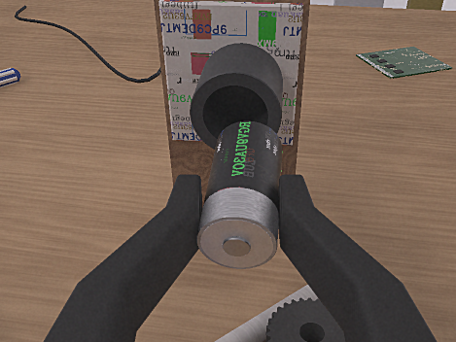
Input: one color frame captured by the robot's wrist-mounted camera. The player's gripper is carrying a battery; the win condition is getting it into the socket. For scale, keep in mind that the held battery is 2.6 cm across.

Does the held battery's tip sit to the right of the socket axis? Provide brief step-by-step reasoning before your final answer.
Tip at (249, 147), socket at (235, 116)
Gap along the axis ≈ 13.7 mm
Pushed straight in, it lands at (251, 130)
Its miss has a component of 18.3 px to the right
Scale that way ≈ 2.43 px/mm
Offset = 18.3 / 2.43 = 7.5 mm
=> yes

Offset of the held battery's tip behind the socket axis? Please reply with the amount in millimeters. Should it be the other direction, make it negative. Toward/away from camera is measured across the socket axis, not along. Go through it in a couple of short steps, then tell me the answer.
Tip at (249, 147), socket at (235, 116)
Gap along the axis ≈ 13.7 mm
Pushed straight in, it lands at (251, 130)
Its miss has a component of 11.6 px away from the viewer
Scale that way ≈ 2.16 px/mm
Offset = 11.6 / 2.16 = 5.4 mm
=> 5.4

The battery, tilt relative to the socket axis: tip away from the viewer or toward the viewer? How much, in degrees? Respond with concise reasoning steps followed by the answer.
If it were straight, the battery would be seen about 31° from end-on
It's seen about 38° from end-on
Its back end leans 38 - 31 = 7° away from the viewer, so its tip points toward the viewer
=> toward, 7 deg
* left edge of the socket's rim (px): (202, 110)
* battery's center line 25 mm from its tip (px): (243, 191)
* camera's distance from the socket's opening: 19.9 cm
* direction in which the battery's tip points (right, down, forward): [0.09, -0.71, 0.70]
